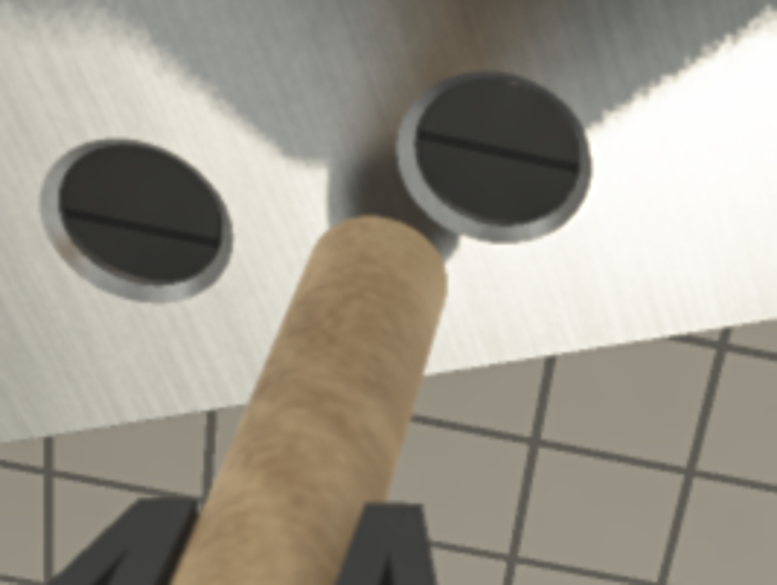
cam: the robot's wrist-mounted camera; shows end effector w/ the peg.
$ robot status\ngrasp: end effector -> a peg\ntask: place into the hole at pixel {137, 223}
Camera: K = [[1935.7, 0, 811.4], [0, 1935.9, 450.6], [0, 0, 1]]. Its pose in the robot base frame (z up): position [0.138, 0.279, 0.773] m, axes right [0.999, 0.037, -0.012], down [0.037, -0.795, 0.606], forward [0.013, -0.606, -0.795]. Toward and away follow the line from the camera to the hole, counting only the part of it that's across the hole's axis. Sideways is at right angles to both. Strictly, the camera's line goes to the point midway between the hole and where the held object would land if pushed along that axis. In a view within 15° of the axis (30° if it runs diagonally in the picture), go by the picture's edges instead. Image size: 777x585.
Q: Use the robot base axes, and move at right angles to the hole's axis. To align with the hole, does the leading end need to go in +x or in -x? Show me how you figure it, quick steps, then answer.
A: Move right ≈ -23.0 mm, along [0.89, -0.46, 0.00]
Move away from the camera ≈ 11.2 mm, along [-0.46, -0.89, 0.00]
x: -23.0 × 0.89 + 11.2 × -0.46 = -25.6 mm
=> -x
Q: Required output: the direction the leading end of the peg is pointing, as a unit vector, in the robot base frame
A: [0.00, 0.00, -1.00]
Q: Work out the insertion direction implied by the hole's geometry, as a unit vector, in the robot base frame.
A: [0.00, 0.00, -1.00]
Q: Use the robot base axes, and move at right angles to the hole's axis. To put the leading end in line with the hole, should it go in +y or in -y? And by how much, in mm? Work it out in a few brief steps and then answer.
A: Move right ≈ -23.0 mm, along [0.89, -0.46, 0.00]
Move away from the camera ≈ 11.2 mm, along [-0.46, -0.89, 0.00]
y: -23.0 × -0.46 + 11.2 × -0.89 = 0.6 mm
=> +y, 0.6 mm
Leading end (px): (378, 277)
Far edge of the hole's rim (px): (112, 283)
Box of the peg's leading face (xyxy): [308, 217, 448, 335]
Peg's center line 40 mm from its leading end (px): (285, 539)
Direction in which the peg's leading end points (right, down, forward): [0.01, -0.61, 0.80]
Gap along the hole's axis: 7.2 mm
